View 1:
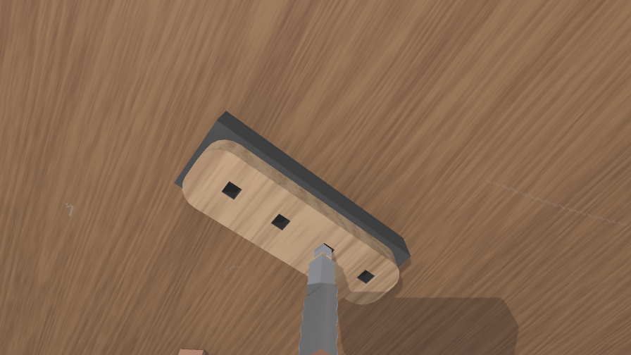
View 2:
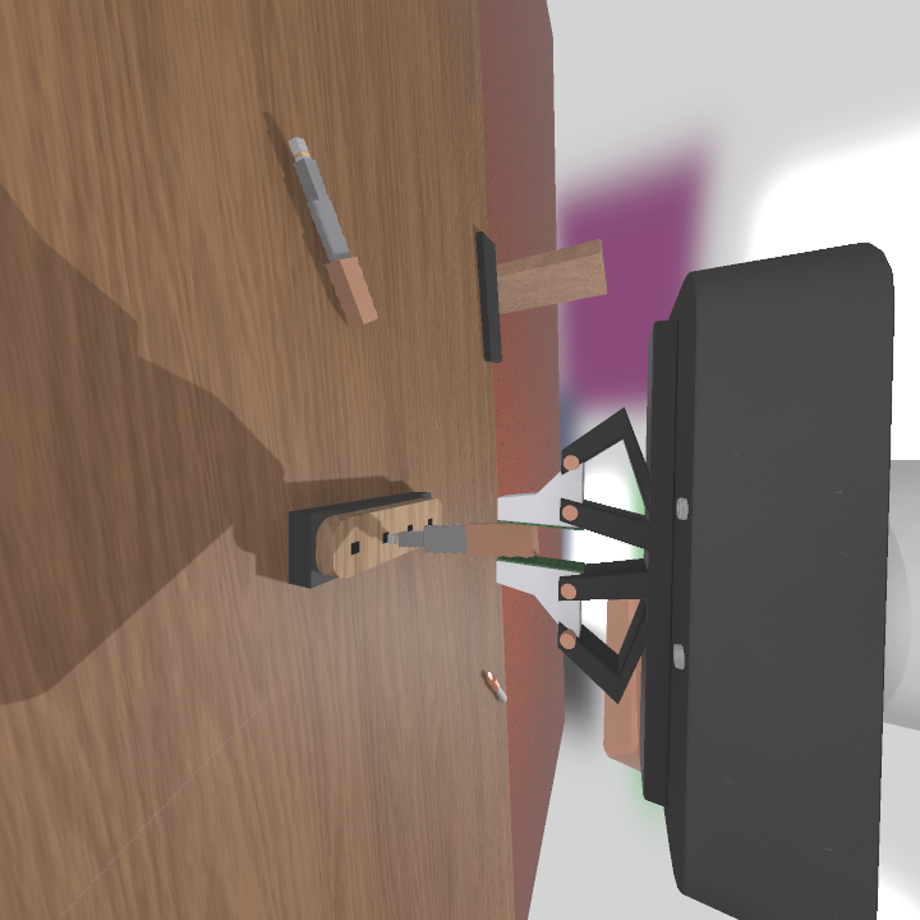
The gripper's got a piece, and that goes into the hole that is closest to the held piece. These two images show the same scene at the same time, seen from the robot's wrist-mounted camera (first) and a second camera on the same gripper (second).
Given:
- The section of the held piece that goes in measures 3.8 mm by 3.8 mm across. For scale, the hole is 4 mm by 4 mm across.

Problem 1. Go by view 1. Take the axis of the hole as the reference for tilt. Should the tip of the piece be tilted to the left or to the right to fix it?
The tip should be tilted to the left.
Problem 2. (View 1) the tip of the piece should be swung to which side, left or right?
left
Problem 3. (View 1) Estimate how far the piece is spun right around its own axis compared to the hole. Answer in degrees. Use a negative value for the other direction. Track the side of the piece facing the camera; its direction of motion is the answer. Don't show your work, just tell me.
4.0
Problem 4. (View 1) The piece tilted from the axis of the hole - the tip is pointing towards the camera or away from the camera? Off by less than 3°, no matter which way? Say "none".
Towards
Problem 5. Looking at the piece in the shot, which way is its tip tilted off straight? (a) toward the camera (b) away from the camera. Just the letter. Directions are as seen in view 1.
a
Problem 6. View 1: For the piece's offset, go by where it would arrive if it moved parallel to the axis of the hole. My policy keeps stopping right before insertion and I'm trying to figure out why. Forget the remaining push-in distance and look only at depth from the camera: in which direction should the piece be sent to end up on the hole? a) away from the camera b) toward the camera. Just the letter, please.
a
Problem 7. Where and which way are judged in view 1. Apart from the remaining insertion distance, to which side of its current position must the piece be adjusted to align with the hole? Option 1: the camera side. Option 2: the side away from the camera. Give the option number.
2
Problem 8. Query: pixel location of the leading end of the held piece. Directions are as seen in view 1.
(323, 249)
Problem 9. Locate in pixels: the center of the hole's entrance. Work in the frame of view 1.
(325, 250)
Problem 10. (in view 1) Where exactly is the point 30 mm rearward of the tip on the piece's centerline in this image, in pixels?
(317, 339)
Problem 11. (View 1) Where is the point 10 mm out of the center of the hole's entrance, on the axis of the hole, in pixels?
(326, 272)
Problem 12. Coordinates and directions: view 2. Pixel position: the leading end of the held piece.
(390, 539)
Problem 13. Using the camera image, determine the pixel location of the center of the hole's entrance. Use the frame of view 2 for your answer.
(385, 537)
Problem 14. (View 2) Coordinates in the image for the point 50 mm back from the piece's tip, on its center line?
(505, 538)
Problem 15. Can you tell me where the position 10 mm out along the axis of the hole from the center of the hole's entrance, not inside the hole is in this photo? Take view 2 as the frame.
(406, 540)
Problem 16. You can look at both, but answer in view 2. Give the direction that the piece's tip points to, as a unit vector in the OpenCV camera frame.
[-0.90, 0.10, 0.41]
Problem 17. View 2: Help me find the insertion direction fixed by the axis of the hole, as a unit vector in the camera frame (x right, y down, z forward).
[-0.91, 0.00, 0.42]
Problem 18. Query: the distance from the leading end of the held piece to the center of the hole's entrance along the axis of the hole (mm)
1.3 mm
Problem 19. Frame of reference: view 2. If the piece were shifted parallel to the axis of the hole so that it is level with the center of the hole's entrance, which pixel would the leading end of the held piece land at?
(388, 538)
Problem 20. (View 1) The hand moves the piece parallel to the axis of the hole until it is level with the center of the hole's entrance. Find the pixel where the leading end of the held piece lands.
(323, 246)
